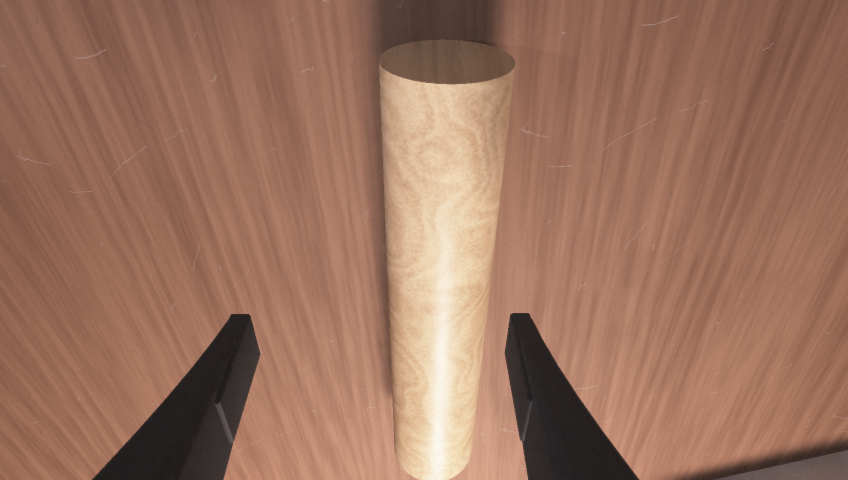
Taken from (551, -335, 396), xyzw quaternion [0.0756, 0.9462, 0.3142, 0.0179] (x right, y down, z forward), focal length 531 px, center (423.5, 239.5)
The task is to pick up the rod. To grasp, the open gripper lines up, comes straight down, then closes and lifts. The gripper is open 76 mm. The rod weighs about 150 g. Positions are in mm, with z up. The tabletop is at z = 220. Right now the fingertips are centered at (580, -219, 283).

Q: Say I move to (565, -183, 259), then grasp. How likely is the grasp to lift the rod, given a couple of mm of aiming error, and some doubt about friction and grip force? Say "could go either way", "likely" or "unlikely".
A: unlikely

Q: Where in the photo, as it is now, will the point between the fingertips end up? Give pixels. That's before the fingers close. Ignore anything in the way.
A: (443, 347)

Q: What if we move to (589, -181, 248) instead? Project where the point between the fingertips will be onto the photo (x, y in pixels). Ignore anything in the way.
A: (384, 336)

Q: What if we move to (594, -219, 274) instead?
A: (341, 316)

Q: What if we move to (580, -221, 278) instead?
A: (382, 316)

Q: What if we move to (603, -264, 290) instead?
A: (254, 240)

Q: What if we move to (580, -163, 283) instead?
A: (413, 439)

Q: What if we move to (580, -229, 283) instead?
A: (375, 310)

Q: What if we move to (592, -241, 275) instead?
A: (327, 265)
